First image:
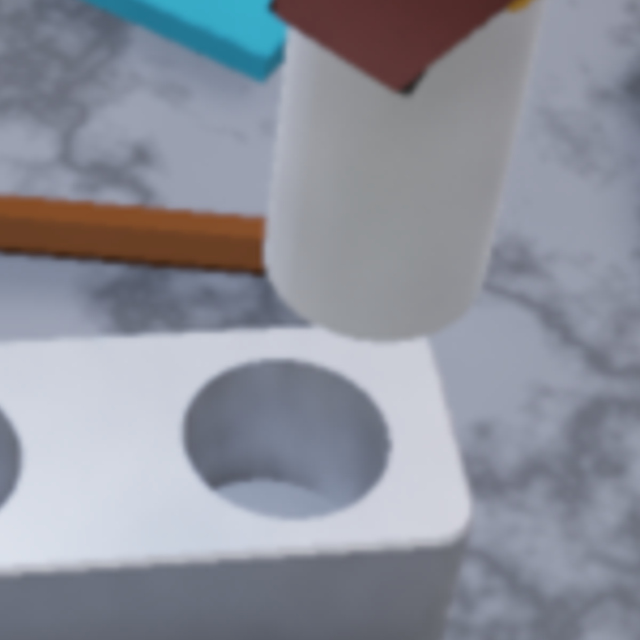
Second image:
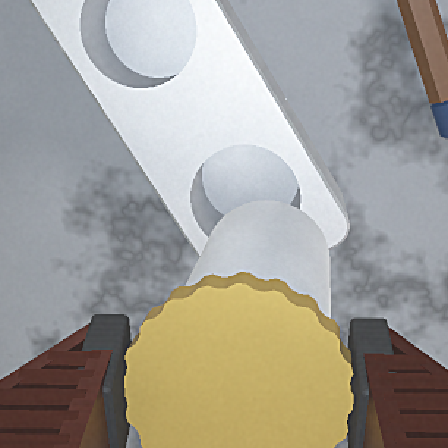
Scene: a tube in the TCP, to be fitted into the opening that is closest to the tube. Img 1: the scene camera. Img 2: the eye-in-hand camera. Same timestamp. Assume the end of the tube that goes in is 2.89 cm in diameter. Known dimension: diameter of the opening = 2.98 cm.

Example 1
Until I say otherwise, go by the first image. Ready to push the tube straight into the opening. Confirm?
No. Tilt the tube's back end 3° away from the viewer, pivoting on its tip. Shift the tube 7.9 mm to the left and 5.0 mm toward the viewer. Then slide it straight in.
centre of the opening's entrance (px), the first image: (286, 436)
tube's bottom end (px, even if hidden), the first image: (374, 263)
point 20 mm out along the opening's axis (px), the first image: (301, 340)
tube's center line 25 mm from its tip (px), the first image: (397, 125)
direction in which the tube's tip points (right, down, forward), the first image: [-0.07, 0.59, 0.81]
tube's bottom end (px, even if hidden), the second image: (267, 259)
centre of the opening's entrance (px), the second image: (245, 199)
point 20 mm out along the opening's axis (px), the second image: (240, 219)
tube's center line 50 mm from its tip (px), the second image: (246, 355)
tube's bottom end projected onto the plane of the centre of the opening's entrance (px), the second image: (271, 222)
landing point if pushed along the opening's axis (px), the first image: (346, 419)

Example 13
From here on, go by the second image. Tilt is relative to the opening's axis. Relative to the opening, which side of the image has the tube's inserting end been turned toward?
Right

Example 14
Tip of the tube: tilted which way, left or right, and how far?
3° to the right
